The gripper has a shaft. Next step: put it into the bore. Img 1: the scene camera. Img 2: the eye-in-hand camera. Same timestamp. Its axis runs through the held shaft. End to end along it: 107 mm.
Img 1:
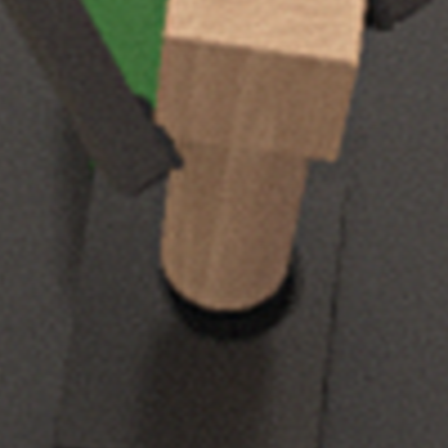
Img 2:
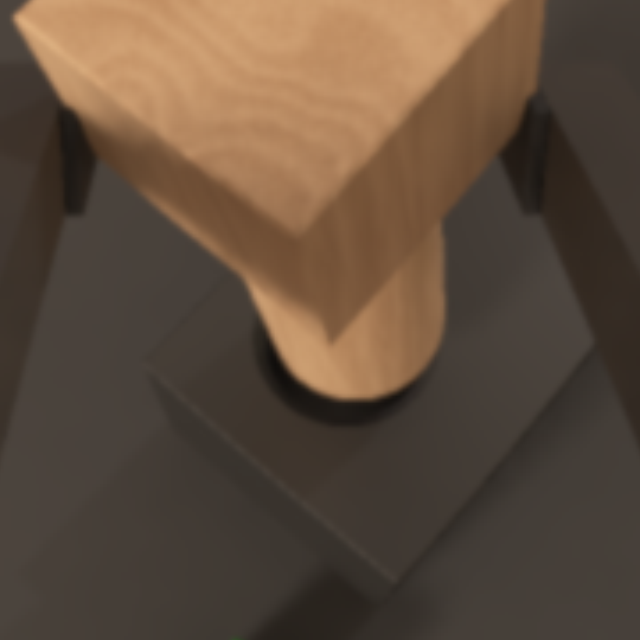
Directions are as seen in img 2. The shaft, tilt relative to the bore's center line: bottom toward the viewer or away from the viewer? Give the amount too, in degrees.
1° away

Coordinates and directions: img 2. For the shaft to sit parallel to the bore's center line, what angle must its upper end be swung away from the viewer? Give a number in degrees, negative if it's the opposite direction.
+1

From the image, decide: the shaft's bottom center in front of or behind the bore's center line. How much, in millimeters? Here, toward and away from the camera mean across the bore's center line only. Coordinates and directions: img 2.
0 mm

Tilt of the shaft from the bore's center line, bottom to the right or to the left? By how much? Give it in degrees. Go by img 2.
6° right

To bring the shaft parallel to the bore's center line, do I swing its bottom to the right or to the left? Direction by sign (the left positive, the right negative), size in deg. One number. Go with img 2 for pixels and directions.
+6

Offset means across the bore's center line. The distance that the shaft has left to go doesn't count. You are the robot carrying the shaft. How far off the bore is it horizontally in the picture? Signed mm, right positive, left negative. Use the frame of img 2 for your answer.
+2 mm

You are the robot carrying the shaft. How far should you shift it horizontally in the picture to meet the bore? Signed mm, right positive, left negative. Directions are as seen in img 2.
-2 mm
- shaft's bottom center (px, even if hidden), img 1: (224, 256)
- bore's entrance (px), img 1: (231, 279)
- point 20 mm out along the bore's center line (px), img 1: (231, 240)
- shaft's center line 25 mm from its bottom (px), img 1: (233, 198)
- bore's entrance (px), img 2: (346, 335)
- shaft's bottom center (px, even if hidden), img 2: (358, 317)
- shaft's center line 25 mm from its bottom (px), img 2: (346, 269)
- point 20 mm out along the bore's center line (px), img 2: (350, 301)
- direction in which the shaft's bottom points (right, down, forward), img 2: [0.15, 0.47, 0.87]
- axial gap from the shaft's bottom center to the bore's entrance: 13 mm
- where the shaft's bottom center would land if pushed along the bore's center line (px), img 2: (356, 338)
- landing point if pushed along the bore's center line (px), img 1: (224, 281)
